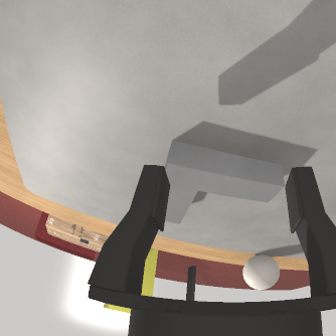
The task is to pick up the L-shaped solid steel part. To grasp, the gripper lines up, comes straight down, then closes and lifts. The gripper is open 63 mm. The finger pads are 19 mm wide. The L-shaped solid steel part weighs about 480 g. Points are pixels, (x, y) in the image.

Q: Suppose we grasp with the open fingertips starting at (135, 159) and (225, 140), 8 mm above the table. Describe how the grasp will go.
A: It slips out as the fingers close.
